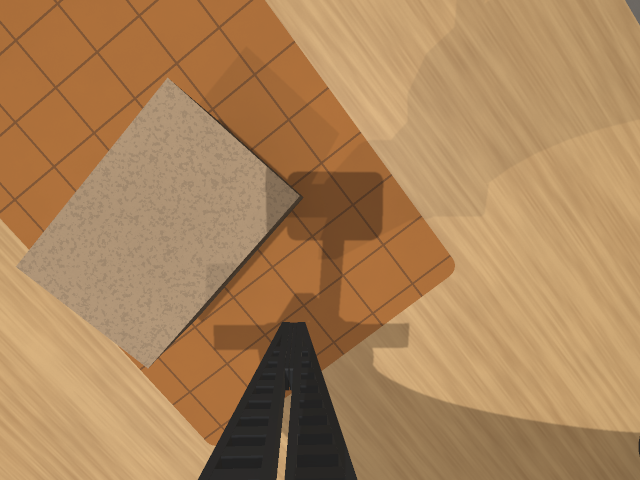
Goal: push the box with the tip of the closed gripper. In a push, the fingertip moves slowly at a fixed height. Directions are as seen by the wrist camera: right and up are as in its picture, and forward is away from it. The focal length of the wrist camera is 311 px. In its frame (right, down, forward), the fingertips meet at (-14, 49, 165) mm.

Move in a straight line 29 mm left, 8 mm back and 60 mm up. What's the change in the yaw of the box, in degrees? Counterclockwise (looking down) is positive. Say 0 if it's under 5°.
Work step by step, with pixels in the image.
The push goes from (293, 331) to (235, 217).
In the image, it goes mostly up.
The center of mass is at (187, 225). Projected to the push's height, it's at (166, 229).
The push's line passes right of the center of mass.
Pushing up, right of the center of mass, turns it counterclockwise.
Answer: 20

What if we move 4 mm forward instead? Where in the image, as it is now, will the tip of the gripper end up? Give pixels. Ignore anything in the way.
(293, 329)
